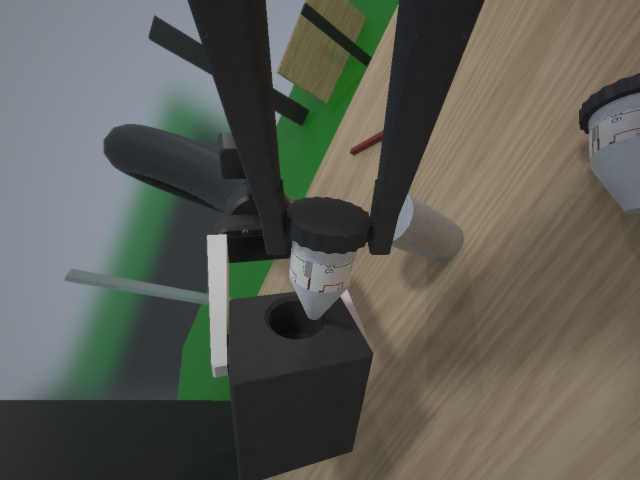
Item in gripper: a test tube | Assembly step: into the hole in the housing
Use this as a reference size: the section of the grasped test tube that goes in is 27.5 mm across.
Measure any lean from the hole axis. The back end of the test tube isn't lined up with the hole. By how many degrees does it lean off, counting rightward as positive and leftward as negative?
+3°
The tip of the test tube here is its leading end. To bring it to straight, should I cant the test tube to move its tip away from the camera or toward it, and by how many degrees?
Tip toward the camera, 6°
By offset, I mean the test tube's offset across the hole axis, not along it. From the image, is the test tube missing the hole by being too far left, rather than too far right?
No
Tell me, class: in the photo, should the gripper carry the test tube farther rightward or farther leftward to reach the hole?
It should carry it farther leftward.
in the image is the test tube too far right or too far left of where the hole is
too far right
